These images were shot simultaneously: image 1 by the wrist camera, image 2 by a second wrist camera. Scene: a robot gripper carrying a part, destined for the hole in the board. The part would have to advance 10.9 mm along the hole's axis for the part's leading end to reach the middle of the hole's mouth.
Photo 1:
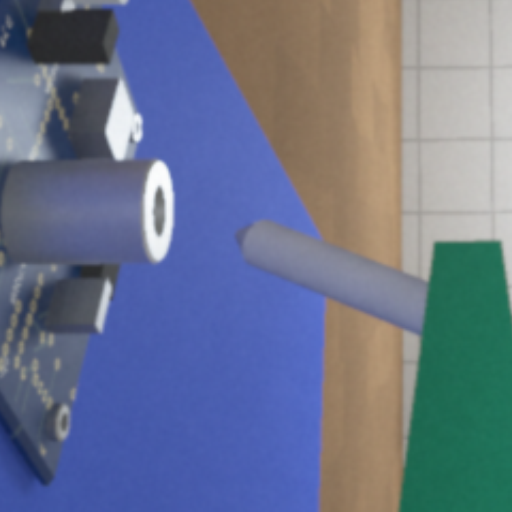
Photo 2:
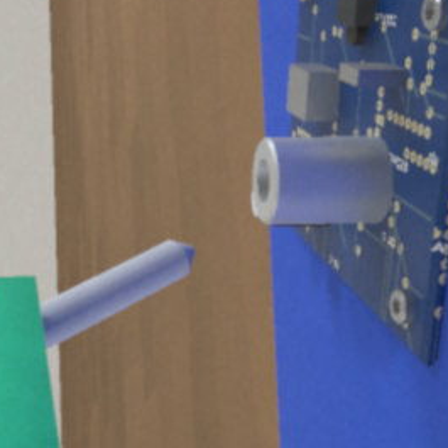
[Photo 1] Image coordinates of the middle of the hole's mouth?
(159, 210)

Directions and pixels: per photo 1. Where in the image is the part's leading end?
(238, 234)

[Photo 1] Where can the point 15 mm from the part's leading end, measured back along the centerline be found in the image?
(351, 279)

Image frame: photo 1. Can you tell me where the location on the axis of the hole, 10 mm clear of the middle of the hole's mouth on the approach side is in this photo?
(248, 210)

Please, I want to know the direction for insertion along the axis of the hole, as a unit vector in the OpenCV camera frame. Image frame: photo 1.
[-1.00, 0.01, -0.01]

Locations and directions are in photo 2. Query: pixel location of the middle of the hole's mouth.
(263, 180)

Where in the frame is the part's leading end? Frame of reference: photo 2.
(192, 249)

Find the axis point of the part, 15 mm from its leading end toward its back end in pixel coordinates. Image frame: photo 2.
(102, 296)

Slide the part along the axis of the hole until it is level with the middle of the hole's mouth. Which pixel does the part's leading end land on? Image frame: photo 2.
(277, 248)

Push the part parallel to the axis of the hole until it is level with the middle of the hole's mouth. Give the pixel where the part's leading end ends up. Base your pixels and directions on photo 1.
(131, 235)

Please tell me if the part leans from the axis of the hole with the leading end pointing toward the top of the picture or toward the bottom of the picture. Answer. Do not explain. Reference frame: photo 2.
up

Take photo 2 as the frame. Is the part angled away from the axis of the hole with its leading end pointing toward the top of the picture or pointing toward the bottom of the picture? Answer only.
up

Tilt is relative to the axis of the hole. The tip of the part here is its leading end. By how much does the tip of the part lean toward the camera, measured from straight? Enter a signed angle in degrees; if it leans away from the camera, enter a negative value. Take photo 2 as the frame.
-28°

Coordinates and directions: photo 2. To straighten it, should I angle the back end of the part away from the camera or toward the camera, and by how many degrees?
Away from the camera, 28 degrees

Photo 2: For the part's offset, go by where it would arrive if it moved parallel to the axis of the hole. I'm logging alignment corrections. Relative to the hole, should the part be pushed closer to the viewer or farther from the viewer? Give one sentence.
It should be pushed farther from the viewer.

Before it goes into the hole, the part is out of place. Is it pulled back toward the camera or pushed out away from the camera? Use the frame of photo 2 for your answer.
Pulled back
